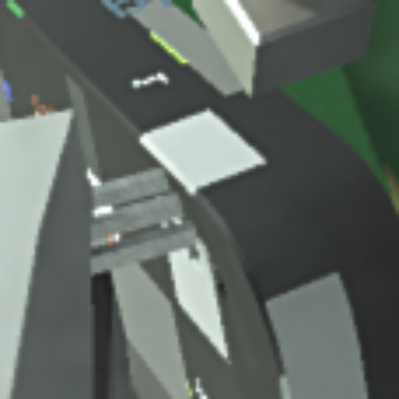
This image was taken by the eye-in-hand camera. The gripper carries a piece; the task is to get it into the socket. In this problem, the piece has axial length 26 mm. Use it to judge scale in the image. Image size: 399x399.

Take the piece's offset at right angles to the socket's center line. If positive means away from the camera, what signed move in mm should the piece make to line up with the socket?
+9.5 mm
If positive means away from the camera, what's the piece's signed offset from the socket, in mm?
-9.5 mm
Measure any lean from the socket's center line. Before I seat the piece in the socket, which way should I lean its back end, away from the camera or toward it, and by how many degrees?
Toward the camera, by 7.9 degrees.
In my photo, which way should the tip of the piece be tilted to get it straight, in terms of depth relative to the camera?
Away from the camera
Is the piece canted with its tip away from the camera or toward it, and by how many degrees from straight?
Tip toward the camera, 7.9°
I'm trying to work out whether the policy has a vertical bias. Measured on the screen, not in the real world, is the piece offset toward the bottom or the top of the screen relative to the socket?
Top
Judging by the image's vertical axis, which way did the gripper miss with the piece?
Up
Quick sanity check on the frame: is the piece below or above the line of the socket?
Above
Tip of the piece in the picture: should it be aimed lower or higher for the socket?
higher
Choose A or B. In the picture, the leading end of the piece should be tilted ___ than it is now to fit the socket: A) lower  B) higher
B
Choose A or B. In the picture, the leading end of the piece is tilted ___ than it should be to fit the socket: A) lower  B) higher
A
